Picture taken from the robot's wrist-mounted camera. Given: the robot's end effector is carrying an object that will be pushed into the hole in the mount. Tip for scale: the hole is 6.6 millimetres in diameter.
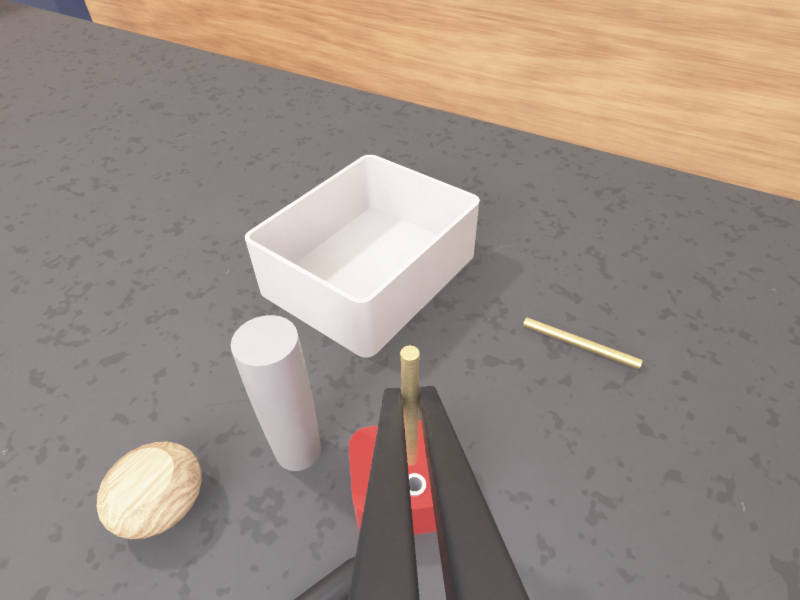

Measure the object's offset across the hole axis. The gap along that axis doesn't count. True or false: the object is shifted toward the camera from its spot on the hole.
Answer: False
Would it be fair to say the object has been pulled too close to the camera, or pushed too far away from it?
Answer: pushed
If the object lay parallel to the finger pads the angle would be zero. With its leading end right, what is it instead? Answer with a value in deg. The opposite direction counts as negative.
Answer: 0
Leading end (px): (410, 458)
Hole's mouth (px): (414, 484)
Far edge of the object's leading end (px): (410, 452)
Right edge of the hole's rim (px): (422, 484)
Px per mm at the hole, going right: 2.3
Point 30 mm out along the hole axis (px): (414, 448)
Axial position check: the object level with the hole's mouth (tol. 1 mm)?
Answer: No
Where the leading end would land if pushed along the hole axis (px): (411, 478)
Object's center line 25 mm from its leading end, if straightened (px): (410, 426)
